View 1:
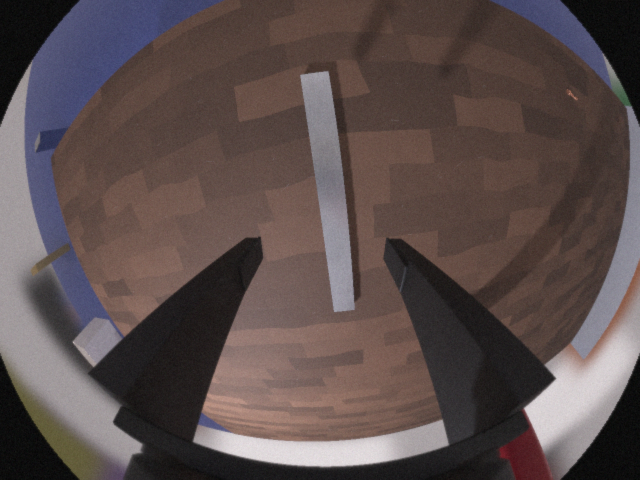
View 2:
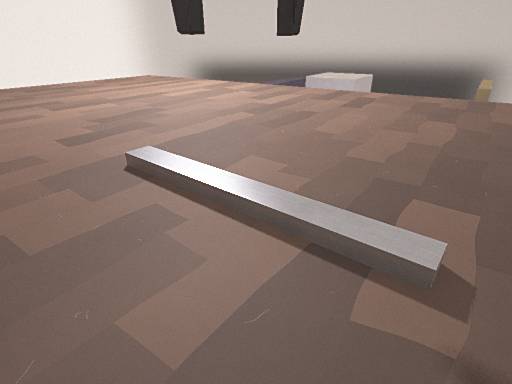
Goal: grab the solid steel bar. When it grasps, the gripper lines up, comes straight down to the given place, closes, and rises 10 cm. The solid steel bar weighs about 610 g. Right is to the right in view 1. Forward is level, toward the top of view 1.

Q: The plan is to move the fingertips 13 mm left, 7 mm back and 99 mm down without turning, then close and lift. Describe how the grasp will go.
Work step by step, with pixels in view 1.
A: Open fingertips: [277, 210] and [343, 210]
Their height above the table: 6 mm
Way in: a finger hits the solid steel bar at [345, 205].
Answer: A finger hits the solid steel bar on the way in.

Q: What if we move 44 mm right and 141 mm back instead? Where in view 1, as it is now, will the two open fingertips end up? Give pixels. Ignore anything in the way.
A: [334, 383] and [401, 378]

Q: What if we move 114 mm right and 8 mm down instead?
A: [452, 242] and [513, 242]

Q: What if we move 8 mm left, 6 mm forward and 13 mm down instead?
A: [254, 229] and [366, 229]

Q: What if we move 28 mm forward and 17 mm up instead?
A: [245, 204] and [401, 205]
